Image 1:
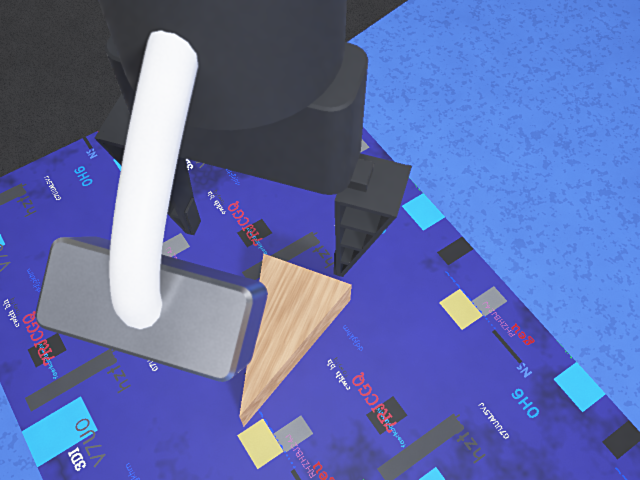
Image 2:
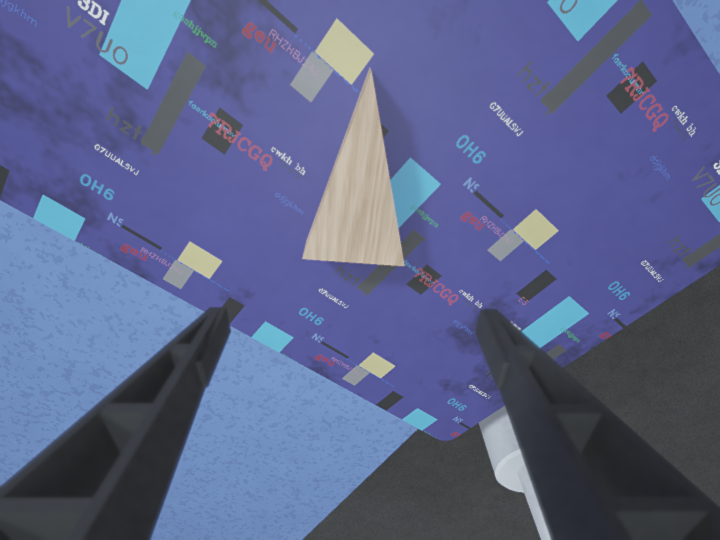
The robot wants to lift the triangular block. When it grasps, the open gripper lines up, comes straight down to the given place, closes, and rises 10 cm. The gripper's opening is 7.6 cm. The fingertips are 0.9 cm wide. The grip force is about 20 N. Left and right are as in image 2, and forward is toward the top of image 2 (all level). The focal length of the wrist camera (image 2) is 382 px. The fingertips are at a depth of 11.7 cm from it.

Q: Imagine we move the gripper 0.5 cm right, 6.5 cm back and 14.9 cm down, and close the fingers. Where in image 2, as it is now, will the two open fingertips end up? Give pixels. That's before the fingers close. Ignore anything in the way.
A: (310, 257) and (414, 258)

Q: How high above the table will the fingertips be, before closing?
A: 1.1 cm

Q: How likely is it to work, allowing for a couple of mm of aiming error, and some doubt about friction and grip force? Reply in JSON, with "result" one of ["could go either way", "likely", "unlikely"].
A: {"result": "unlikely"}
